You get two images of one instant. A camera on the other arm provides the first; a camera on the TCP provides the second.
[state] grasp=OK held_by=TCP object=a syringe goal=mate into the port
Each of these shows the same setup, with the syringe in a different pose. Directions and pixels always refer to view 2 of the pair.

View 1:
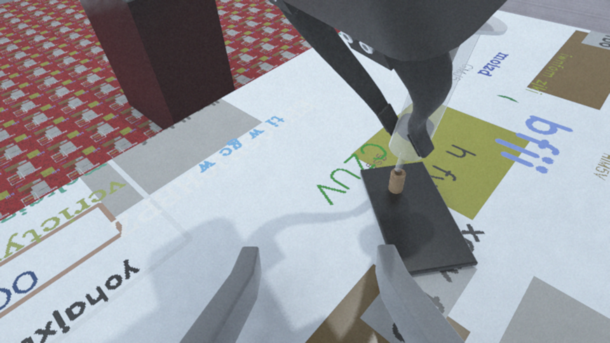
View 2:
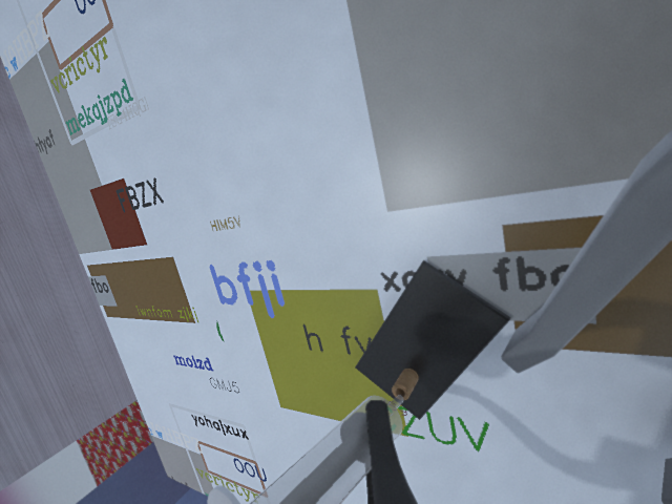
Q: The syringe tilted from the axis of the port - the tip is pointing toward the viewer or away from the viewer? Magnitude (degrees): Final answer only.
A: 2° away
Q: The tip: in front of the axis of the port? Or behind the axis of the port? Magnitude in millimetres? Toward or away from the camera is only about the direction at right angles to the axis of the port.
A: 0.9 mm in front
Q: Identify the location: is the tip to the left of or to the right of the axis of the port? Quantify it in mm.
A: 1.3 mm right
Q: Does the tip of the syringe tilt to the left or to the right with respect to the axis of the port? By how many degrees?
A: 9° right
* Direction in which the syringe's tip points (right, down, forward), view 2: [0.63, -0.20, 0.75]

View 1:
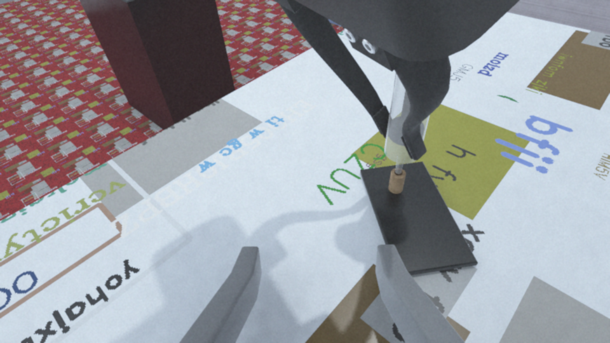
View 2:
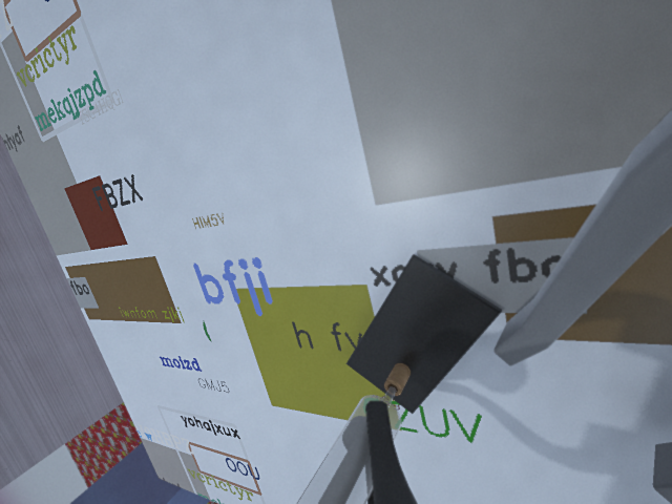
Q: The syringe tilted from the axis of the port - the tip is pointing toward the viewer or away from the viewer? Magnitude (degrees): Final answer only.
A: 0°
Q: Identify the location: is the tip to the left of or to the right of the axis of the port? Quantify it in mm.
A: 0.3 mm right
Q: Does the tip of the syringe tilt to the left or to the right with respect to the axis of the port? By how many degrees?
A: 0°
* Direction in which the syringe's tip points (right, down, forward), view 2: [0.47, -0.34, 0.81]

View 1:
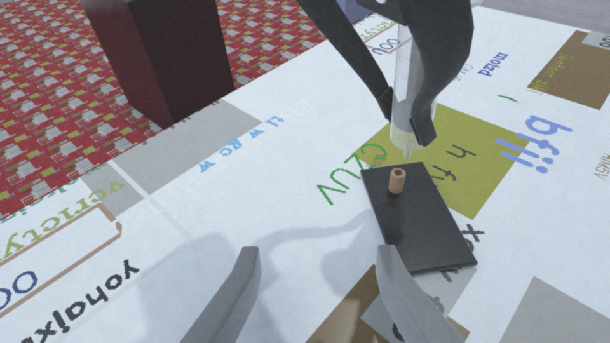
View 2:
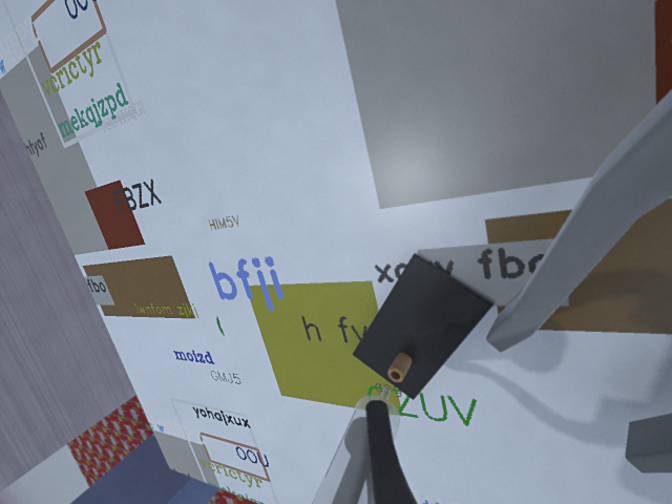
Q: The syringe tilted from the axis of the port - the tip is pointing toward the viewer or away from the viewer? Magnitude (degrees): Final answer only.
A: 4° away
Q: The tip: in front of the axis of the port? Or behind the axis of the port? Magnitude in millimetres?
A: 4.9 mm in front
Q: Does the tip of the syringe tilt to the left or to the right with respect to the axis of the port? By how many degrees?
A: 6° left
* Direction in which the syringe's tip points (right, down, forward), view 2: [0.37, -0.32, 0.87]

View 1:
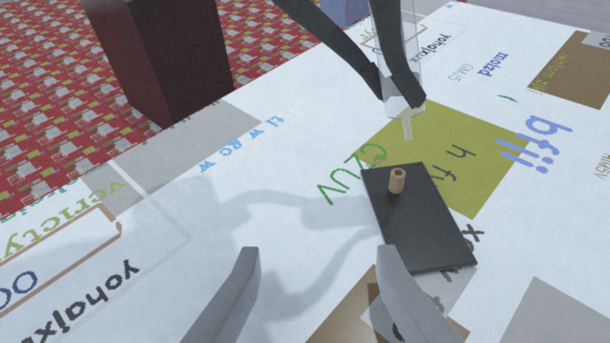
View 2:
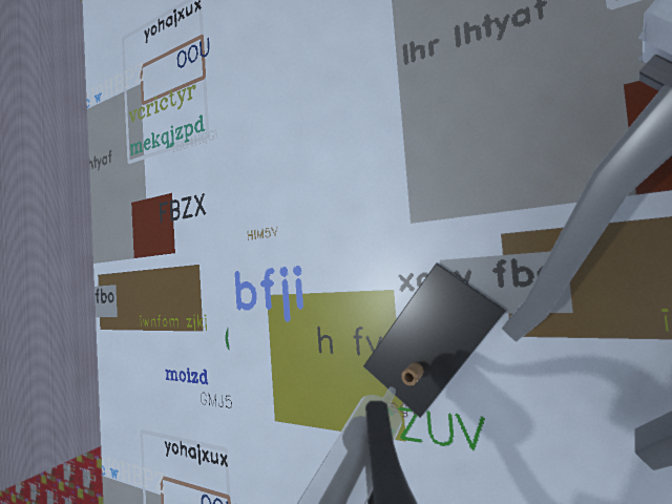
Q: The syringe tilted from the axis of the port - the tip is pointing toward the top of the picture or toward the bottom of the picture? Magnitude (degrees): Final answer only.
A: 20° up
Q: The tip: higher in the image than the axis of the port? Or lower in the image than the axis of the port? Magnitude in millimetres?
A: 2.1 mm higher
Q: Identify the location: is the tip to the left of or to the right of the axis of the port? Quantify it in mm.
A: 0.1 mm left
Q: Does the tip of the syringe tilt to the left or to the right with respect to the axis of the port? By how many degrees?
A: 3° right
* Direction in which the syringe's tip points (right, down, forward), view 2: [0.47, -0.34, 0.82]

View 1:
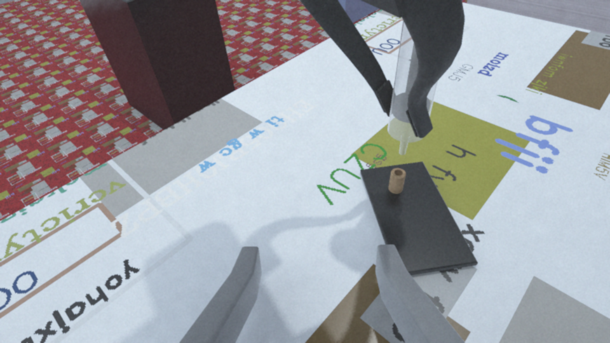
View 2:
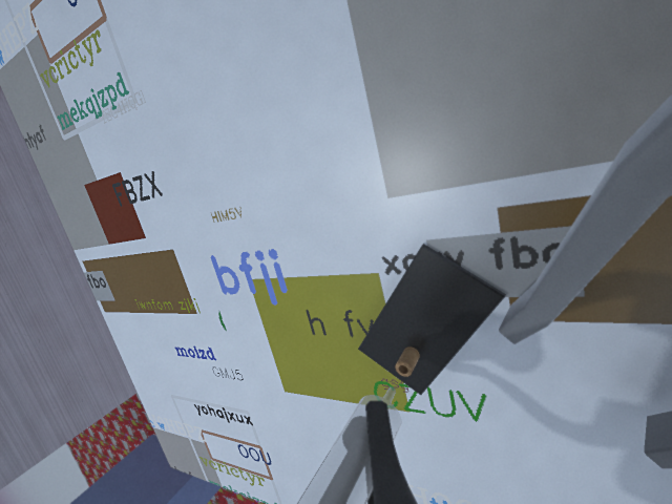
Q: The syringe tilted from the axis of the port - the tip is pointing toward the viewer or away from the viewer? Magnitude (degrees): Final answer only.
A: 0°
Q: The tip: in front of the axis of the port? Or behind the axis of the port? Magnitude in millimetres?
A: 0.0 mm
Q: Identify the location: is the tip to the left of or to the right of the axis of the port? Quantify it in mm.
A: 0.0 mm
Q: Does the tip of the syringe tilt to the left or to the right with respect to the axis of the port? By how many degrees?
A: 0°
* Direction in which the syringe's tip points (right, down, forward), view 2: [0.47, -0.34, 0.82]

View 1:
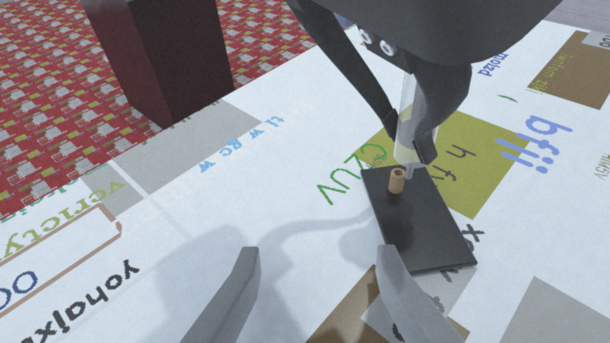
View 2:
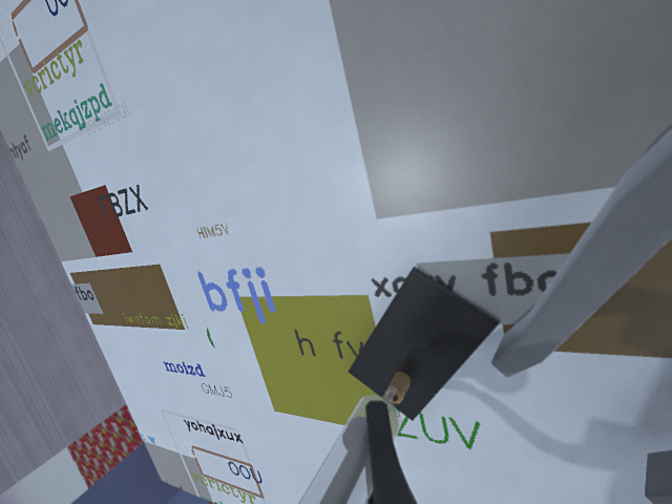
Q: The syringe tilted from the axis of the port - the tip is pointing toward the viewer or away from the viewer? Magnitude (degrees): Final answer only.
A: 2° toward
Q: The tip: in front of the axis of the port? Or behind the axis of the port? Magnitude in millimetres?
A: 7.2 mm in front
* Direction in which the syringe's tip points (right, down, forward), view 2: [0.47, -0.37, 0.80]
